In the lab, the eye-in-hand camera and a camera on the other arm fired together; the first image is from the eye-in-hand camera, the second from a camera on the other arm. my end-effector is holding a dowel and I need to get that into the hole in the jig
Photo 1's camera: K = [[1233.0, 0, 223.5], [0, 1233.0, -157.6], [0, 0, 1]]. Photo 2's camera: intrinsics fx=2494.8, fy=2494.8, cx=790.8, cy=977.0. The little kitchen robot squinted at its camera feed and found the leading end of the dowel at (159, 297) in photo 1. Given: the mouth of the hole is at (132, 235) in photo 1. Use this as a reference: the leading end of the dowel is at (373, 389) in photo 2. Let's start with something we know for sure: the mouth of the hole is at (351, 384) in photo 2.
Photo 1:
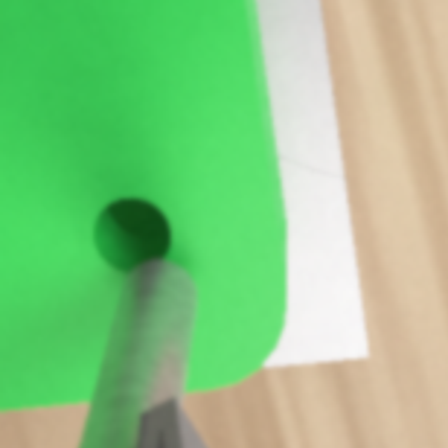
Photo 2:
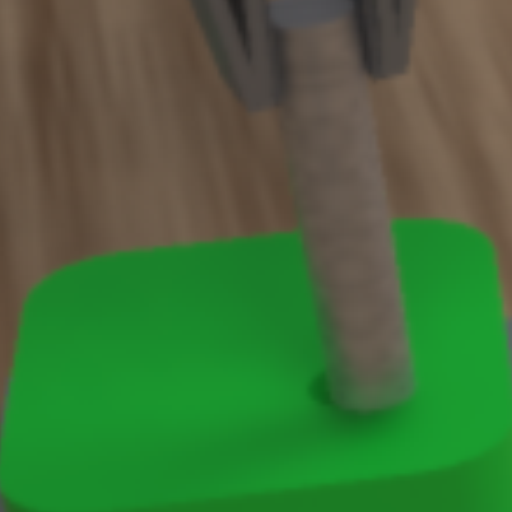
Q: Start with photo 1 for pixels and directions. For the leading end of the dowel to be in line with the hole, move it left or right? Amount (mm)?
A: 4.6 mm left

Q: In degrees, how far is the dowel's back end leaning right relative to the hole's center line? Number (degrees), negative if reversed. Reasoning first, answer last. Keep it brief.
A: Tip at (159, 297)
20 mm back along its center line: (137, 402)
If it were straight, that would be at (135, 402)
The difference has a component of 1.8 px right
At about 10.89 px/mm, that's 1.8 / 10.89 = 0.2 mm
Its back end leans asin(0.2 / 20) = 1° that way, so its tip points left
Final answer: 1

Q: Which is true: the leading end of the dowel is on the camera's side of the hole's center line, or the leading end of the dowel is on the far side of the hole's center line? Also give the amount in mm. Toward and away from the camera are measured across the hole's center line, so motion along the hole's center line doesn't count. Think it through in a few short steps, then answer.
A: Photo 1: tip at (159, 297), hole at (132, 235)
Photo 2: tip at (373, 389), hole at (351, 384)
Let g be the gap along the axis, d the offset away from photo 1's camera, and s the offset to the right in photo 1
s ≈ 4.6 mm
In photo 1 it looks 5.3 mm out along the axis: 0.43 g + 0.9 d - 0.03 s = 5.3
In photo 2 it looks -0.7 mm out along the axis: 0.89 g - 0.42 d - 0.21 s = -0.7
Solving: g = 2.6 mm, d = 4.8 mm
Final answer: 4.8 mm to the far side
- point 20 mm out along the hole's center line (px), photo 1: (104, 328)
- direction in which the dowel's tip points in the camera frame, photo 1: [0.05, -0.12, 0.99]
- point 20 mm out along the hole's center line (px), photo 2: (315, 194)
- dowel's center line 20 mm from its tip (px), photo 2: (339, 194)
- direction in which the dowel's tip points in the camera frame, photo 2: [0.04, 0.74, 0.67]
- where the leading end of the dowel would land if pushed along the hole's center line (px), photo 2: (377, 412)
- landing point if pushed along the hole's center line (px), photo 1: (161, 286)
